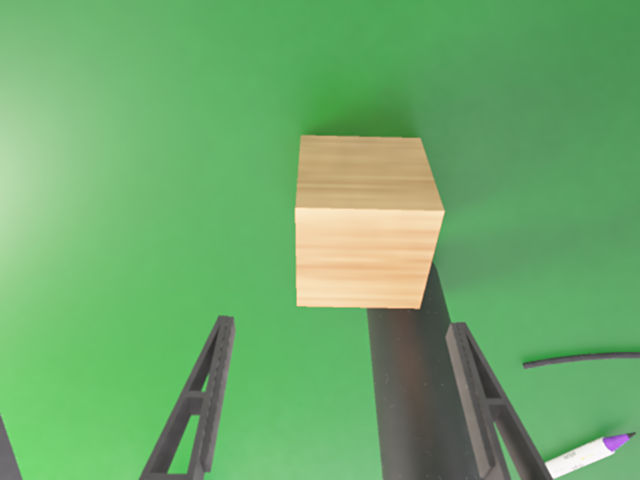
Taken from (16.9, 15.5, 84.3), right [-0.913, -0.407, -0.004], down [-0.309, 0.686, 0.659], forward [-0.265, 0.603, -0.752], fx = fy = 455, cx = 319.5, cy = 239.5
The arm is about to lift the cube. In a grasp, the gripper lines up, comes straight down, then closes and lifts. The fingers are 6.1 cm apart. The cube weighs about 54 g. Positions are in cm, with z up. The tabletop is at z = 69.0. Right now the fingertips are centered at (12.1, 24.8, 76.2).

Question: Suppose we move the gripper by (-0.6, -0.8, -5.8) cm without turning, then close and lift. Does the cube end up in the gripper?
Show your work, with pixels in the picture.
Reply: Open fingertips: (280, 192) and (442, 198)
Their height above the table: 1.4 cm
Way in: clear.
The fingers overlap it by 3.1 cm from their tips.
Width at the pads: 4.4 cm
Once gripped, the pads press on it head-on.
Weight: about 54 g
Center of mass: (359, 220), 0.6 cm horizontally from the middle of where it's gripped
The pads can hold that.
Answer: Yes.

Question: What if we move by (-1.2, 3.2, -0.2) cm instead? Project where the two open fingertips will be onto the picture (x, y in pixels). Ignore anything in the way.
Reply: (242, 382) and (422, 386)

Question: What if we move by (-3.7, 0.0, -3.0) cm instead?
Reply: (346, 282) and (516, 287)

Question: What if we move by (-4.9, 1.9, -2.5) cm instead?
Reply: (353, 333) and (512, 337)

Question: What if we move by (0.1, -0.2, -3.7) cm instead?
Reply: (250, 233) and (427, 239)

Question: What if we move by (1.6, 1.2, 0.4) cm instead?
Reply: (166, 343) and (379, 348)

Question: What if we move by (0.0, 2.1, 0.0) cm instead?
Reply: (215, 362) and (409, 367)
